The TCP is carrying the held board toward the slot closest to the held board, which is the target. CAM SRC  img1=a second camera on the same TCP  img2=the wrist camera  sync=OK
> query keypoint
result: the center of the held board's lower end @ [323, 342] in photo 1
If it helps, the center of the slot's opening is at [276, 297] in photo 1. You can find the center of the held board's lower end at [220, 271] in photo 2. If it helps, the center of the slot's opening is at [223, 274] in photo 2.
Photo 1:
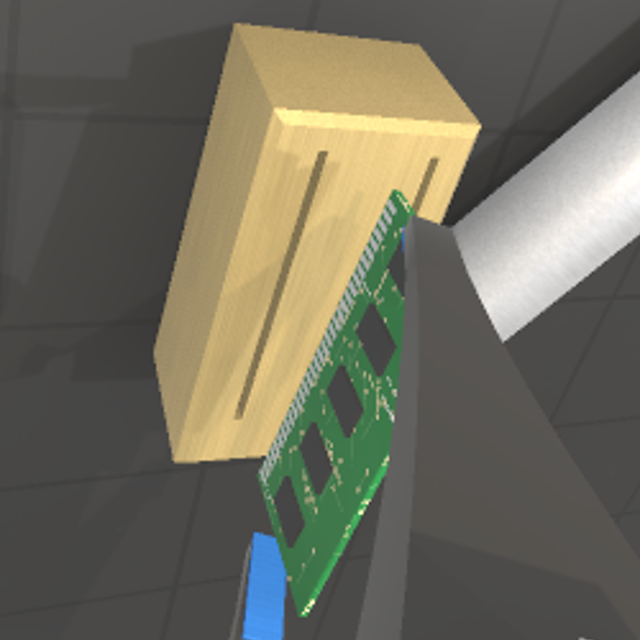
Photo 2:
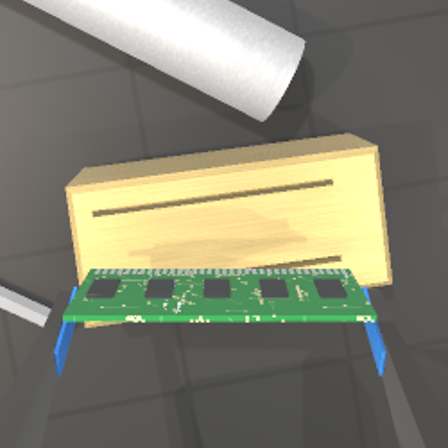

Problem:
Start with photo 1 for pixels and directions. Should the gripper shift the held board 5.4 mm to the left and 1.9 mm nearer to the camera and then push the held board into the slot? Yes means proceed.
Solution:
No. Swing the held board's back end 2.7° further from the camera, pivoting on its leading end. Roll it 7.1° anticlockwise, as seen from its back end. Then make that move, and slide it straight in.
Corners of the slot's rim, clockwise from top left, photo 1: [317, 155], [327, 156], [242, 415], [234, 416]
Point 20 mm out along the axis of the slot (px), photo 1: [303, 374]
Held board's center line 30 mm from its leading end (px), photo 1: [378, 472]
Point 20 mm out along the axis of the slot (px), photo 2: [227, 300]
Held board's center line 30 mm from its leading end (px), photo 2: [220, 317]
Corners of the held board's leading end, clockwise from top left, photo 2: [95, 268], [344, 268], [344, 274], [95, 274]
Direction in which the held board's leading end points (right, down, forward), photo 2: [0.00, -0.07, 1.00]
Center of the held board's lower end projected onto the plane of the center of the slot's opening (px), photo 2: [217, 256]
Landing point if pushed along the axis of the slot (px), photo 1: [304, 293]
